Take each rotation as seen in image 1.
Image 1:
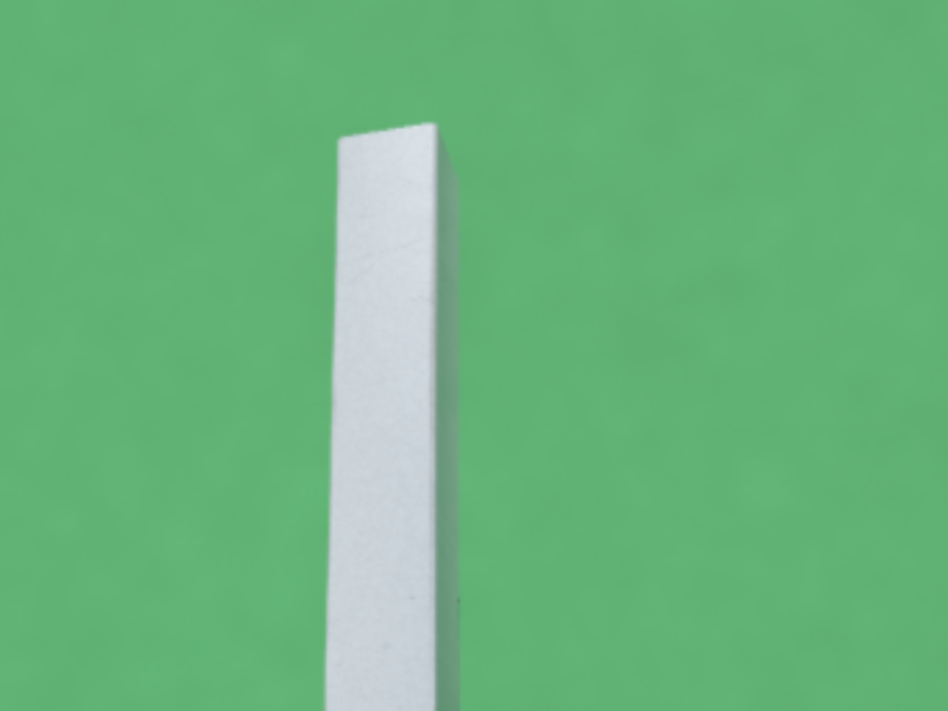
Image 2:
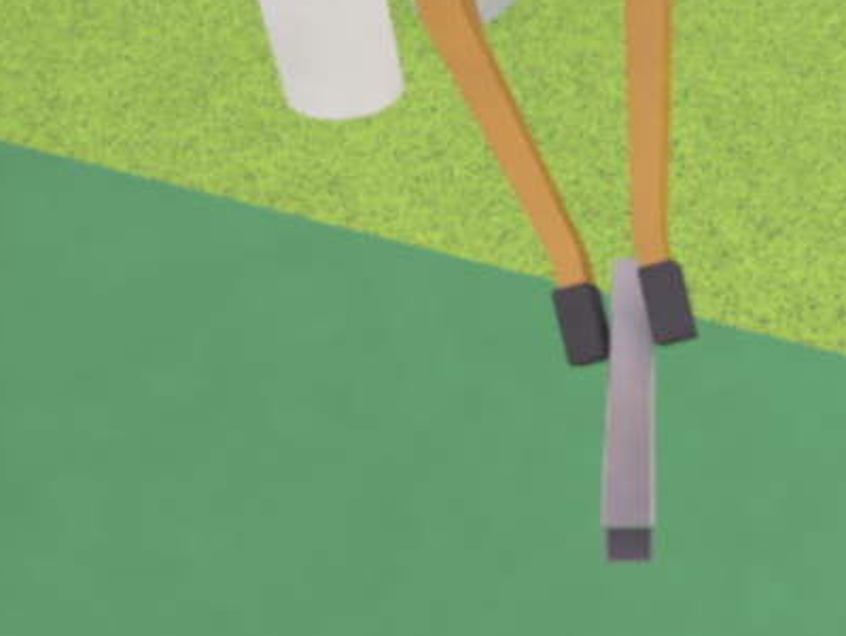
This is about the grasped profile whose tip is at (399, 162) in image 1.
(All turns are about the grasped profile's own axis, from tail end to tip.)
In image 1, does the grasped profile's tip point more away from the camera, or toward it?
away
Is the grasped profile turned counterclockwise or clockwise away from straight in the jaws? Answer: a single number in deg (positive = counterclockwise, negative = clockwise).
+14.8
